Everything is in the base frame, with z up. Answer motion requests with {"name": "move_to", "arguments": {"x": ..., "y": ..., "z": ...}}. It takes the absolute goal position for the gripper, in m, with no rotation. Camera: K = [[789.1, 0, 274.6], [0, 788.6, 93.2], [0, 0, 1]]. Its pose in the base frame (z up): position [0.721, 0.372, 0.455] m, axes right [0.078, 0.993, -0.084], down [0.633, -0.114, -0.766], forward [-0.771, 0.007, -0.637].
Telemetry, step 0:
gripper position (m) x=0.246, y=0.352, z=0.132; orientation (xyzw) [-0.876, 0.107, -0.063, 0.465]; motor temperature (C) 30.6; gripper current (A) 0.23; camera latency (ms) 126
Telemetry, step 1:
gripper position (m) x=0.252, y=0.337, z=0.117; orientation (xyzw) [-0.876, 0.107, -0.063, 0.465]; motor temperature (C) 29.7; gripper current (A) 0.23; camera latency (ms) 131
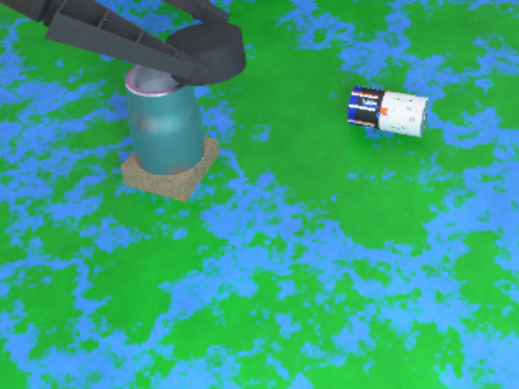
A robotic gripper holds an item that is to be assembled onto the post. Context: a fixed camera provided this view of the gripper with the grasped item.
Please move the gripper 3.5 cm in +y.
{"name": "move_to", "arguments": {"x": 0.252, "y": 0.372, "z": 0.117}}
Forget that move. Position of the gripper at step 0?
x=0.246, y=0.352, z=0.132
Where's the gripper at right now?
x=0.252, y=0.337, z=0.117
